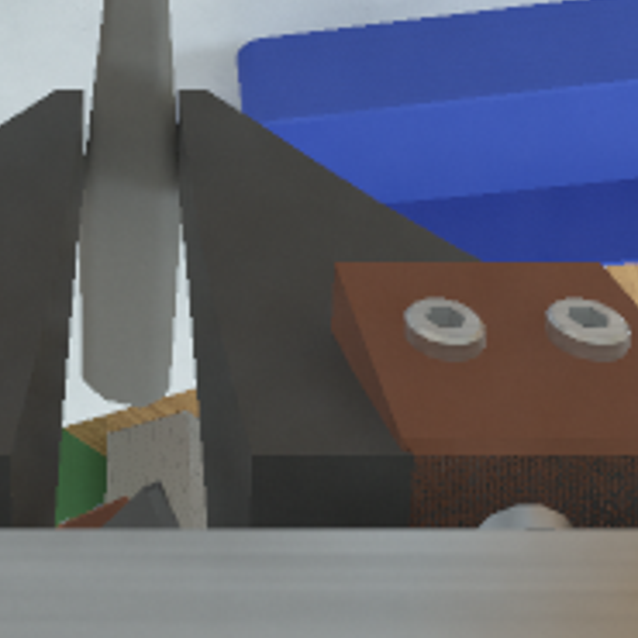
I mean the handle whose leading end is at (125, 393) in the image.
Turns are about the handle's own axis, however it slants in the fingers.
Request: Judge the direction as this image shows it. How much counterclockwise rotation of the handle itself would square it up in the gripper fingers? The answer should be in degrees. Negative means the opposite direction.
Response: 13
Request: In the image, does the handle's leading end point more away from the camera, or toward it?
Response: away
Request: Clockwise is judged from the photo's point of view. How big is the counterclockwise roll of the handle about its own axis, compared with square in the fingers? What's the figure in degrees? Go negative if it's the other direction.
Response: -13
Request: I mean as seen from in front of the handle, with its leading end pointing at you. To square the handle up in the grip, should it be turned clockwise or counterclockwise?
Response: clockwise
